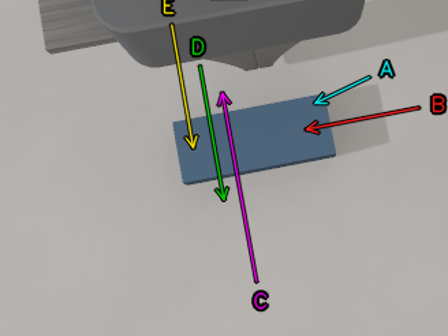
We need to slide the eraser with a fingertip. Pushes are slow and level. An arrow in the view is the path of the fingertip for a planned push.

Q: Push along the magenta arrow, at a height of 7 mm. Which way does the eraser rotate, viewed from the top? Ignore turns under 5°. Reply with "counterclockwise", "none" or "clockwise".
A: clockwise
